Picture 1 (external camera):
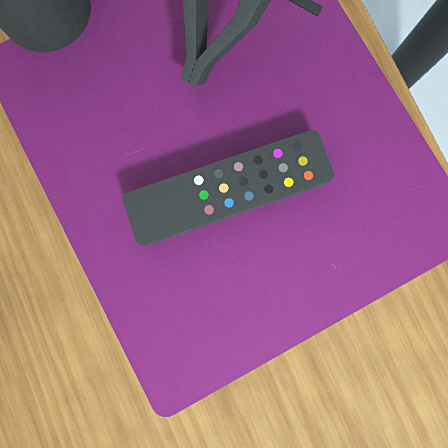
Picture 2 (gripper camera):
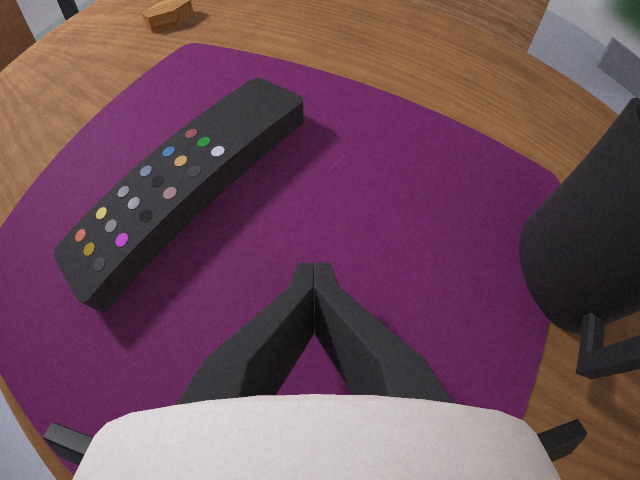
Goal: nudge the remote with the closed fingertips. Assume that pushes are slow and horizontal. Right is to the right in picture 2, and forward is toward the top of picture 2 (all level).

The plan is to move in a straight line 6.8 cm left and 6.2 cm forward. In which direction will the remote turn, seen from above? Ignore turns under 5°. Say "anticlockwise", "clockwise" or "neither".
anticlockwise

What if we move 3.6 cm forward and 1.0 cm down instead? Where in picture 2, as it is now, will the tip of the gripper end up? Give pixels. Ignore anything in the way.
[314, 221]

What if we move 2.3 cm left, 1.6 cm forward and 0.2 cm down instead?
[259, 250]

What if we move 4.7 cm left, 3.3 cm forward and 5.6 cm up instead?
[169, 126]
